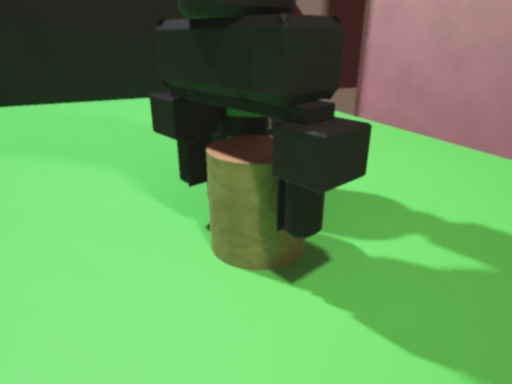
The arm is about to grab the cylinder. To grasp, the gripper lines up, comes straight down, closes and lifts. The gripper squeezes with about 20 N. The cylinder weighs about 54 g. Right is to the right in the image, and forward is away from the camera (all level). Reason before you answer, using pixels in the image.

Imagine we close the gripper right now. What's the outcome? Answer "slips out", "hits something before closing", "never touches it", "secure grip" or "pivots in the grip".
Open fingertips: (202, 183) and (289, 225)
Their height above the table: 2.5 cm
Way in: clear.
The fingers overlap it by 2.6 cm from their tips.
Width at the pads: 4.7 cm
Once gripped, the pads press on it head-on.
Weight: about 54 g
Center of mass: (257, 198), 0.8 cm horizontally from the middle of where it's gripped
The pads can hold that.
Answer: secure grip
